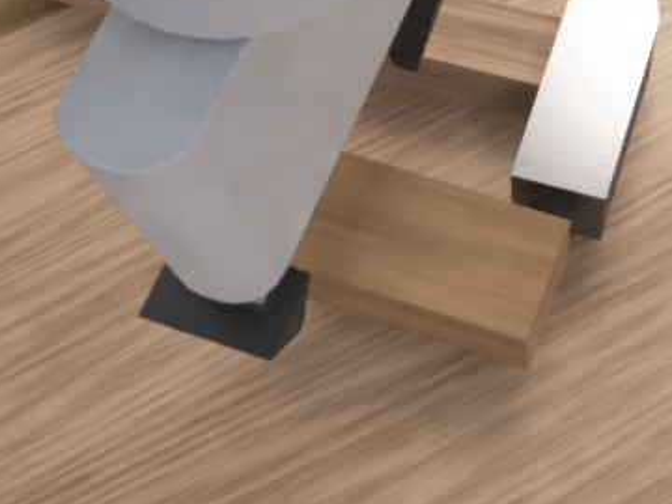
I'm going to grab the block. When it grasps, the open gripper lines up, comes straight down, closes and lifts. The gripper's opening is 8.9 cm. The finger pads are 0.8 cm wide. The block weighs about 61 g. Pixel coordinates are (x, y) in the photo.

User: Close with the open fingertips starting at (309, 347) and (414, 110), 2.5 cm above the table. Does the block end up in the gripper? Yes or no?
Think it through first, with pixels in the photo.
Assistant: Way in: clear.
The fingers overlap it by 0.5 cm from their tips.
Width at the pads: 4.1 cm
Once gripped, the pads press on it head-on.
Weight: about 61 g
Center of mass: (434, 261), 2.4 cm horizontally from the middle of where it's gripped
The pads can hold that.
Answer: Yes
